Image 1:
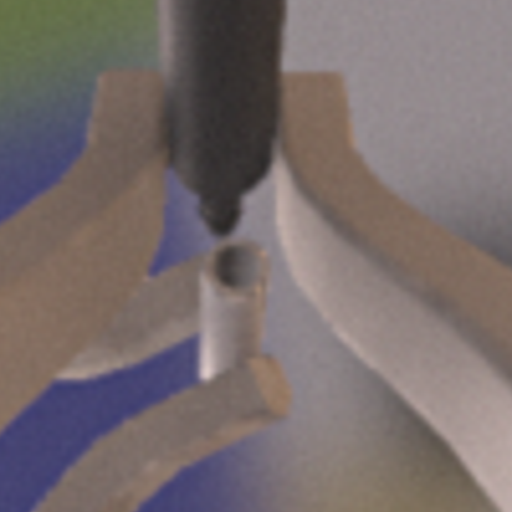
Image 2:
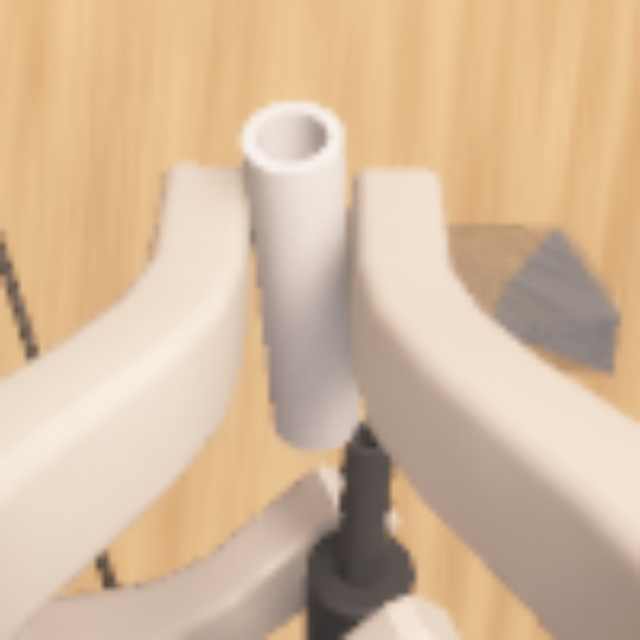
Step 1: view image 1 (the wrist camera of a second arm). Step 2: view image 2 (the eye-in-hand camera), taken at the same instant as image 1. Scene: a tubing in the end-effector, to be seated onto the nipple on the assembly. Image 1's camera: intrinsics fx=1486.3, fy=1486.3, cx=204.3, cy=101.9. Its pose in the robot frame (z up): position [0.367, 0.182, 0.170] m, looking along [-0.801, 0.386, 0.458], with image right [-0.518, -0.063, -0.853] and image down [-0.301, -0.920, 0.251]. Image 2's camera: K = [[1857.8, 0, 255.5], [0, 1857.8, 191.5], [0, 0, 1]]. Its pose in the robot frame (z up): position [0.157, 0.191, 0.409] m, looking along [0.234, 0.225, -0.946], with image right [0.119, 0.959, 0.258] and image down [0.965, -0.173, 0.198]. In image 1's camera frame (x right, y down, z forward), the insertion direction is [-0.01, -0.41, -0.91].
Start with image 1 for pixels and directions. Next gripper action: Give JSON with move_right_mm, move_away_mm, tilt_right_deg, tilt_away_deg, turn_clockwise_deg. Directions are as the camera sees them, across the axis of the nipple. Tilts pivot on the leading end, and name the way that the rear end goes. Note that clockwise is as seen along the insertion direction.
{"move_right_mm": -2.0, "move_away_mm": 4.7, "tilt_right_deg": 1, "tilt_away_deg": 5, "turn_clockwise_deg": 0}
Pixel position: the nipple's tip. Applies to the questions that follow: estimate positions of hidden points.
(220, 221)
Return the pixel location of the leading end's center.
(236, 266)
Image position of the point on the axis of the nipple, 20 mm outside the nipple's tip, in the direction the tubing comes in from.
(220, 273)
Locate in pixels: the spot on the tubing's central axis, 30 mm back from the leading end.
(231, 353)
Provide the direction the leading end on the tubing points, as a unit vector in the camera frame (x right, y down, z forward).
[0.01, -0.49, -0.87]
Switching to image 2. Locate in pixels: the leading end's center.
(315, 418)
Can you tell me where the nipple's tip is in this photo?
(369, 437)
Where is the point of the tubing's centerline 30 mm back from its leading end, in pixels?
(297, 195)
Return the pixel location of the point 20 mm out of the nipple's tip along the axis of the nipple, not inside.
(379, 290)
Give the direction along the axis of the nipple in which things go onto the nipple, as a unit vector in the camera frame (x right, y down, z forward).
[0.00, 0.72, 0.69]
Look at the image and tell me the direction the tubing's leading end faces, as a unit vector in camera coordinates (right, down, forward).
[0.07, 0.69, 0.72]
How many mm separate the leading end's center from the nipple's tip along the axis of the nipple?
2.6 mm
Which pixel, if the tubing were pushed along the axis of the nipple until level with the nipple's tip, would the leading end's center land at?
(314, 436)
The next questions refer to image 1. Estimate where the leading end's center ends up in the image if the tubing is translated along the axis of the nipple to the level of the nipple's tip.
(236, 259)
